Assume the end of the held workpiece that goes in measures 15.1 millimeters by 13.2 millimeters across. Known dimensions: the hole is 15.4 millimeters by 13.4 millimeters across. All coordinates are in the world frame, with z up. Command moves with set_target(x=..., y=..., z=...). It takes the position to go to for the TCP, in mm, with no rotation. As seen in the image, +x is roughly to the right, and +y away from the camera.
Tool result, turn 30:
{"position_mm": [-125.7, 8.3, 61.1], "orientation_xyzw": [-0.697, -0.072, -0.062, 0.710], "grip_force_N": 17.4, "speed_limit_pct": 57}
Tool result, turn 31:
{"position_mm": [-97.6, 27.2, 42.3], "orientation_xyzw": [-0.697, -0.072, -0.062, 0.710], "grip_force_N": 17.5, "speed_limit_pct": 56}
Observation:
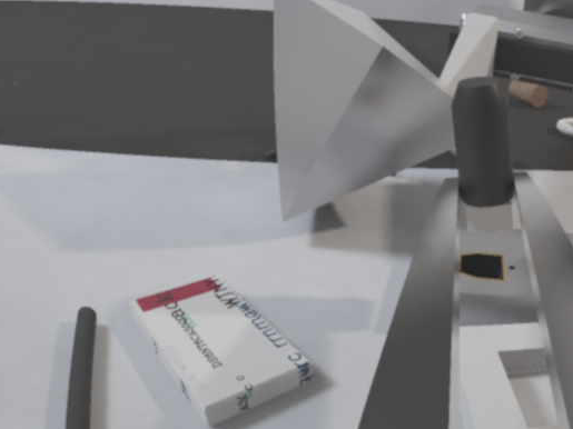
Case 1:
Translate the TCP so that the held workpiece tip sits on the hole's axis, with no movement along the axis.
set_target(x=-98.4, y=27.3, z=42.3)

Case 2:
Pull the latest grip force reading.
17.5 N

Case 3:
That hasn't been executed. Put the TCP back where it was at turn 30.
set_target(x=-125.7, y=8.3, z=61.1)
